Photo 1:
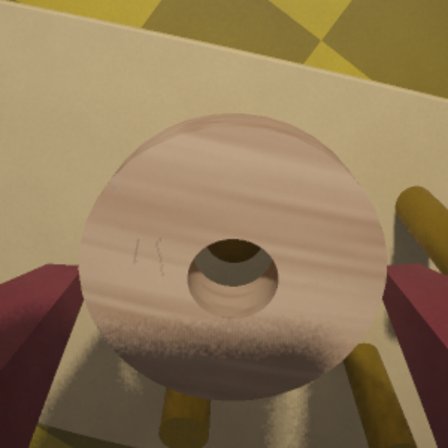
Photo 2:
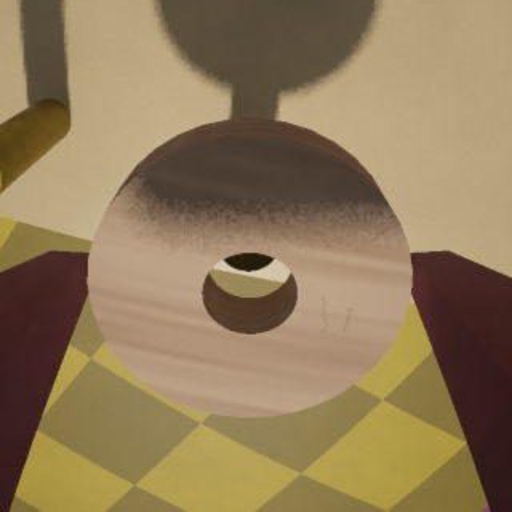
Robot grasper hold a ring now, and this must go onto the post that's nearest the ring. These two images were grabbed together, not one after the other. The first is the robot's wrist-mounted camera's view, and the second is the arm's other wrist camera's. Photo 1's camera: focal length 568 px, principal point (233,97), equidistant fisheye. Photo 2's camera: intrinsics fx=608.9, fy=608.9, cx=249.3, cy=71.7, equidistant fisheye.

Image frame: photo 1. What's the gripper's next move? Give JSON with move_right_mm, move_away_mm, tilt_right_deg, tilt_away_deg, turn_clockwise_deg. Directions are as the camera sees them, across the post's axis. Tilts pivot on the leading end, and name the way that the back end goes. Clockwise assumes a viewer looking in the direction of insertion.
{"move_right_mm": 0.3, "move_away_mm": 0.0, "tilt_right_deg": 0, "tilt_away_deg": 0, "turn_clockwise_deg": 0}
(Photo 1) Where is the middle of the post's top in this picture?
(234,235)
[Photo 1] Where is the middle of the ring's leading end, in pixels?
(233,250)
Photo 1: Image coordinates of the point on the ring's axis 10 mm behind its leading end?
(233,276)
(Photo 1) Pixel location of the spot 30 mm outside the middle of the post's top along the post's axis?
(234,319)
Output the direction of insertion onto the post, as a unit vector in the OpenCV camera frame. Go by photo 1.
[0.00, -0.15, 0.99]
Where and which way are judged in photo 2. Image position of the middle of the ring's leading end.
(249,261)
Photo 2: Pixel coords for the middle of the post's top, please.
(248,243)
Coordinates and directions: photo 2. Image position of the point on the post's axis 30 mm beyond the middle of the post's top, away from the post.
(247,338)
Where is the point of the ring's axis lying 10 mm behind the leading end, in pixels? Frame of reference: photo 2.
(249,290)
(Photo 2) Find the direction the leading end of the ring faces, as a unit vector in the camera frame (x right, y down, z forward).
[0.00, -0.15, 0.99]
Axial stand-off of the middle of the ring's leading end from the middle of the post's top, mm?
6.9 mm
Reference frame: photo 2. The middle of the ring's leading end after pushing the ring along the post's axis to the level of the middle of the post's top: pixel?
(249,243)
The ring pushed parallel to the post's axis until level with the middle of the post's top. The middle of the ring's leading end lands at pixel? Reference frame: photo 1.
(233,235)
